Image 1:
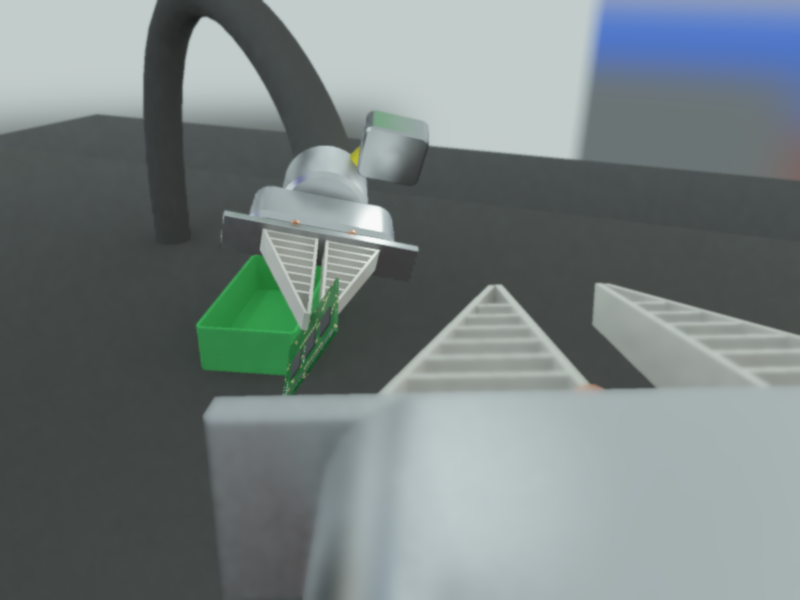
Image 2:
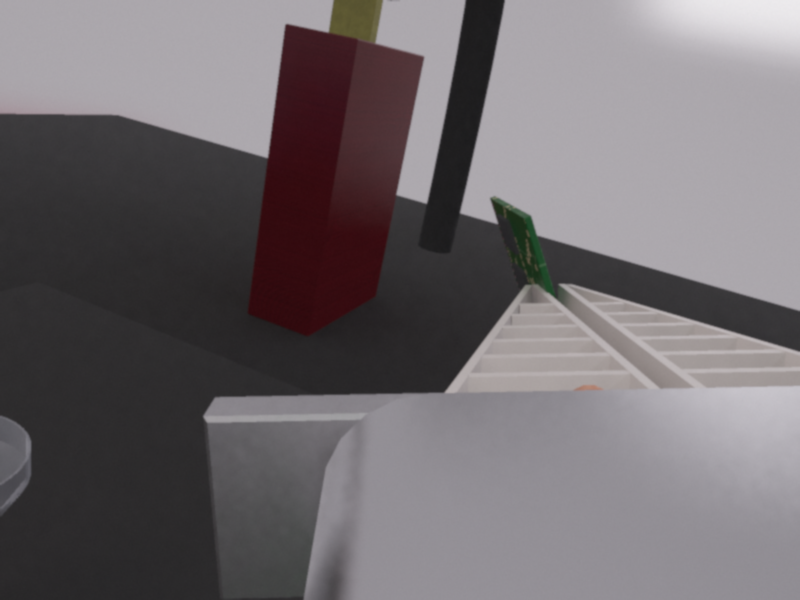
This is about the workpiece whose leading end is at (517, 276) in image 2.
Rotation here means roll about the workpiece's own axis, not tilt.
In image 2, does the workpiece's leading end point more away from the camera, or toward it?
away
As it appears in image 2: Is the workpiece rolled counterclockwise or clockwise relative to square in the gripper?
counterclockwise
